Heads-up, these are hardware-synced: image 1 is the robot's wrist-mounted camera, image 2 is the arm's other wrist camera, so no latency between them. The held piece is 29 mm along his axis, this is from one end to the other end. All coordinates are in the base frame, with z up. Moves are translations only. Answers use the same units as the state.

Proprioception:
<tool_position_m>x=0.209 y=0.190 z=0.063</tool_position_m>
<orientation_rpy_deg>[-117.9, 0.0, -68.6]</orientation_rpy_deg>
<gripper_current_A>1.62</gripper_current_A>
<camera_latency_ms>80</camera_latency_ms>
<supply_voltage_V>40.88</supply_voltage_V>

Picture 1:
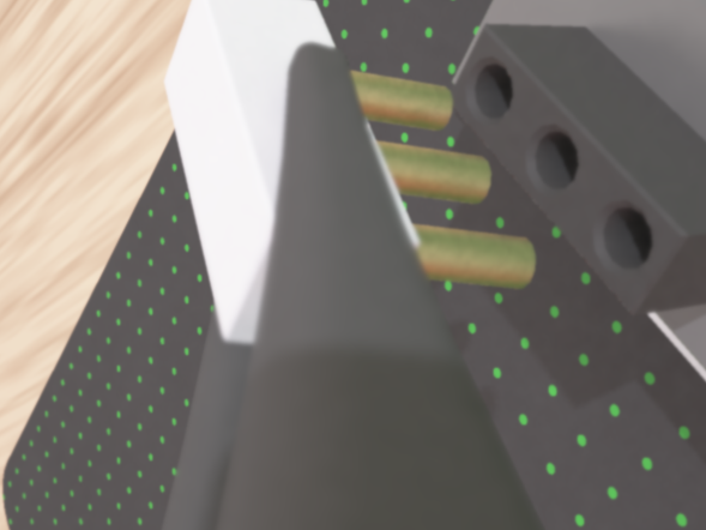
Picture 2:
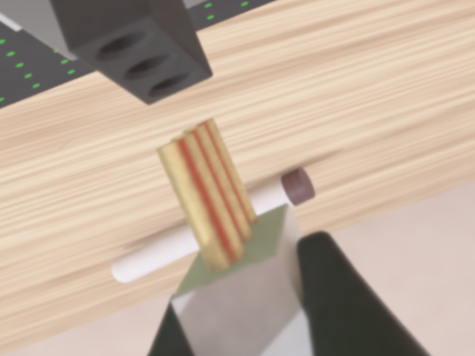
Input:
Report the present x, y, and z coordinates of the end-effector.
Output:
x=0.209 y=0.190 z=0.063
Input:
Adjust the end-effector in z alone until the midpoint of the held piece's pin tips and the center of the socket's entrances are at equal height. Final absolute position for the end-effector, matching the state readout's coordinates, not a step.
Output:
x=0.209 y=0.190 z=0.053
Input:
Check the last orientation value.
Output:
[-117.9, 0.0, -68.6]
